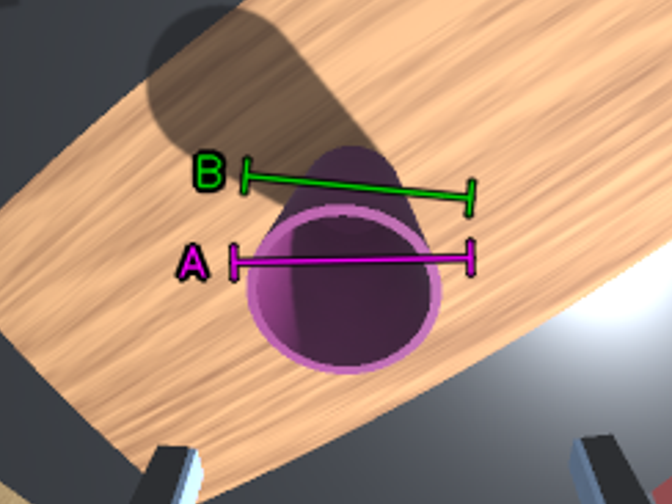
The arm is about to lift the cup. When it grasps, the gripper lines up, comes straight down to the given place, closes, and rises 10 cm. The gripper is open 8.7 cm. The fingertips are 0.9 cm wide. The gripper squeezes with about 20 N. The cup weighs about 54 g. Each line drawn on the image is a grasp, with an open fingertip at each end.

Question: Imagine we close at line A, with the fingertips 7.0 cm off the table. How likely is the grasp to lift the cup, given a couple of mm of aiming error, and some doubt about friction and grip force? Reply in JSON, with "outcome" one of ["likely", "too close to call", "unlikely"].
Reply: {"outcome": "likely"}
